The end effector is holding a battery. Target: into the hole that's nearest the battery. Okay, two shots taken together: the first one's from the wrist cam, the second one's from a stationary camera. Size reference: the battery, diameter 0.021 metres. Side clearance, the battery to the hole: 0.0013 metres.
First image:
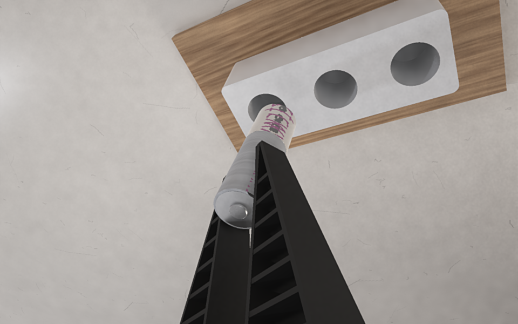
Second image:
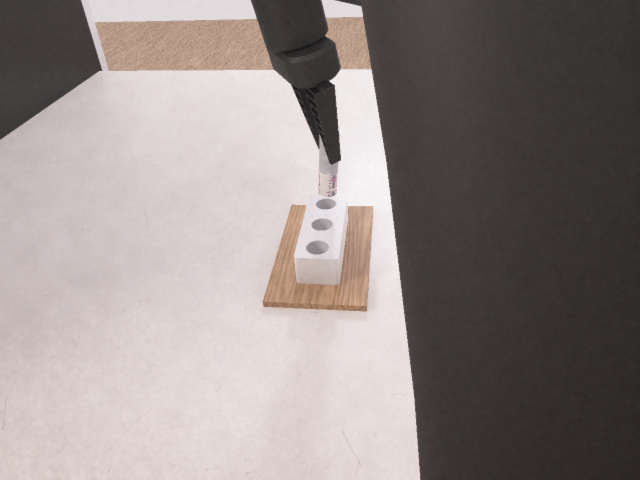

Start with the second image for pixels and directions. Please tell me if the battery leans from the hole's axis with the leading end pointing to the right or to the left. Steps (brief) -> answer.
Leading end at [327, 192]
30 mm back along its center line: [328, 168]
If it were straight, that would be at [326, 168]
The difference has a component of 2.3 px to the right
At about 0.93 px/mm, that's 2.3 / 0.93 = 2.5 mm
Its back end leans asin(2.5 / 30) = 5° that way, so its leading end points to the left
So: left
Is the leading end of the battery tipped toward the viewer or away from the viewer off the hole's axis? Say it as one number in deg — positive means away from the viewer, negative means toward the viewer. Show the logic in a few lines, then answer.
If it were straight, the battery would be seen about 59° from end-on
It's seen about 62° from end-on
Its back end leans 62 - 59 = 3° away from the viewer, so its leading end points toward the viewer
So: -3
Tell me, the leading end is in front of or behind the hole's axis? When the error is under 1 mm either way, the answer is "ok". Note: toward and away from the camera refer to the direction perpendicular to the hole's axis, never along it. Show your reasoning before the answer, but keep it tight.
The second image: leading end at [327, 192], hole at [326, 204]
The first image: leading end at [276, 121], hole at [267, 111]
Let g be the gap along the axis, d the offset away from the second image's camera, and s the offset to the right in the second image
s ≈ 2.1 mm
In the second image it looks 12.4 mm out along the axis: 0.85 g + 0.53 d = 12.4
In the first image it looks 6.2 mm across the axis (right is positive): -0.7 d - 0.71 s = 6.2
Solving: g = 21.4 mm, d = -11.0 mm
So: in front
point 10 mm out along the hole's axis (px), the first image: [264, 120]
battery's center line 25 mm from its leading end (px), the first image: [265, 146]
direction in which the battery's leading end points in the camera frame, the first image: [0.25, -0.58, 0.78]
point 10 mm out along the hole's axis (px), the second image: [325, 196]
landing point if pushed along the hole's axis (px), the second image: [328, 209]
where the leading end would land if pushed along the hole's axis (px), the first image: [281, 101]
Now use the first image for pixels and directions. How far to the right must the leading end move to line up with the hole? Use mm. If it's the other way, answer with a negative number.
-6.5
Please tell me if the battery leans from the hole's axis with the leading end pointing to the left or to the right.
right
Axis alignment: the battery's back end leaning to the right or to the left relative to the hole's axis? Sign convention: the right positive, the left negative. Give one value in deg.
-5
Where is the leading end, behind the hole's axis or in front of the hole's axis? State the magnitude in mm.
in front, 9.1 mm
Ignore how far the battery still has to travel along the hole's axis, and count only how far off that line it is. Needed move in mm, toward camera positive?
-9.1 mm
